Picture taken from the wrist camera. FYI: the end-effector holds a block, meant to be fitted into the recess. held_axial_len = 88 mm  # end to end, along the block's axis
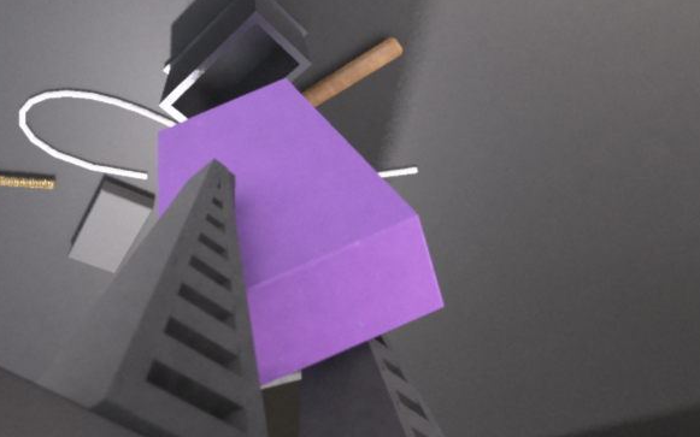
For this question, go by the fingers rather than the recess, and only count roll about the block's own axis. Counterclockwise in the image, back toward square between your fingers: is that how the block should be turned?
Yes
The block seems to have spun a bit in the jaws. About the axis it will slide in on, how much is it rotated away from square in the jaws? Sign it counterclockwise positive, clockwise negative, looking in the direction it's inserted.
-26°
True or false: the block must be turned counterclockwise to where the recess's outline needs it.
True
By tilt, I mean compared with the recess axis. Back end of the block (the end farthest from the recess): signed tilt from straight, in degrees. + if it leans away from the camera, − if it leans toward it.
-11°
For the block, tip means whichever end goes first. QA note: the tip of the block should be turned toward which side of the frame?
Right
